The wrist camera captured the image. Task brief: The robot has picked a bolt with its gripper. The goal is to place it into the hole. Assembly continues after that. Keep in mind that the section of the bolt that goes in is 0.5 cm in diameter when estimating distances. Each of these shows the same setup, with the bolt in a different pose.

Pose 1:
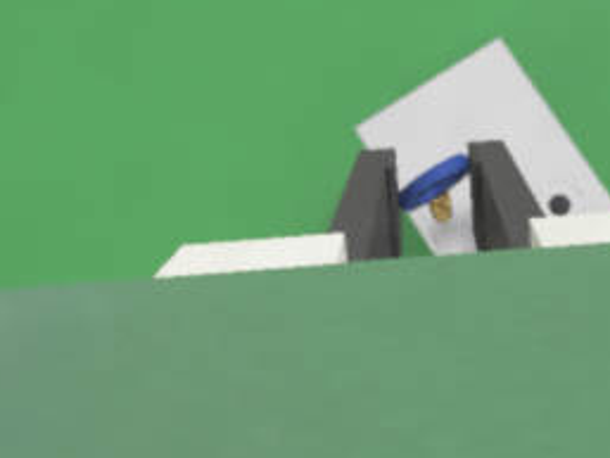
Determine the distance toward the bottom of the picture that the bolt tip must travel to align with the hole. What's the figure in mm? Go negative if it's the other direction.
-2.2
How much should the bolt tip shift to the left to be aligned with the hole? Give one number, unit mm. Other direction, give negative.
-27.4
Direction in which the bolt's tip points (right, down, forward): [0.02, 0.21, 0.98]

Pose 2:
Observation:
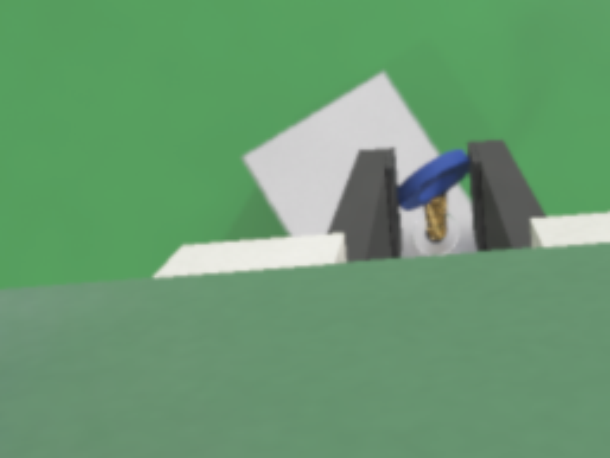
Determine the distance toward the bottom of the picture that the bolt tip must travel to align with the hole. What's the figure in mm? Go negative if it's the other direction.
-1.3
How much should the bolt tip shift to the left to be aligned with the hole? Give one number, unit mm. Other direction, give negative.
0.6
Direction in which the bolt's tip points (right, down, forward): [0.00, 0.32, 0.95]

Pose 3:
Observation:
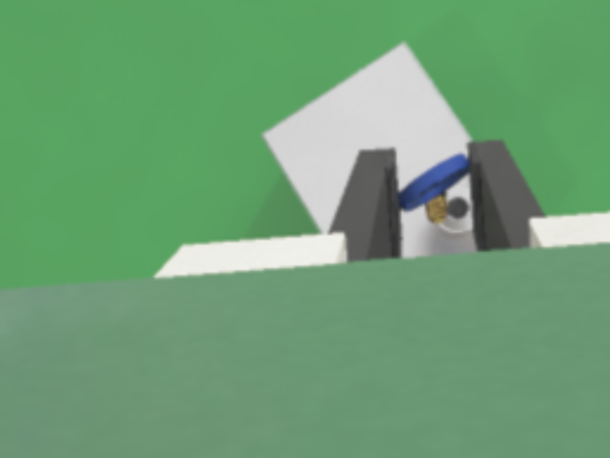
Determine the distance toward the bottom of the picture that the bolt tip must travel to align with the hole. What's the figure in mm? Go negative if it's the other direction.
-1.7
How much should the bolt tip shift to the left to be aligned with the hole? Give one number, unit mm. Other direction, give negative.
-4.6
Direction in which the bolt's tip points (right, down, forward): [-0.01, 0.22, 0.98]

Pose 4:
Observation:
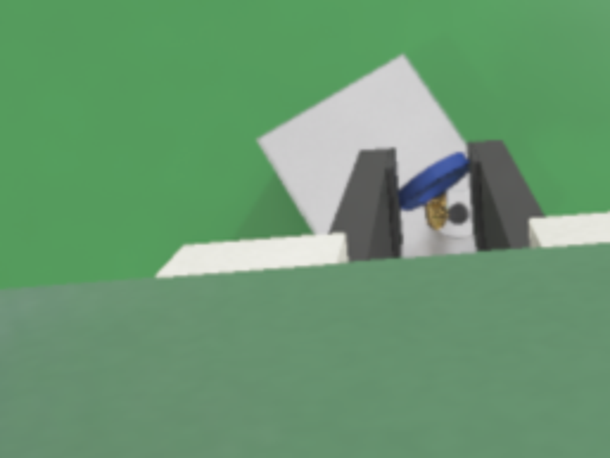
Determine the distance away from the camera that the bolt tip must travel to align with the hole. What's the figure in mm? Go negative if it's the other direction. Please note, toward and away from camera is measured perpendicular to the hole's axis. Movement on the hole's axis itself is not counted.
2.1
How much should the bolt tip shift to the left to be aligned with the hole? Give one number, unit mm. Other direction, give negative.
-5.0
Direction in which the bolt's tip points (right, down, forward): [-0.01, 0.26, 0.97]
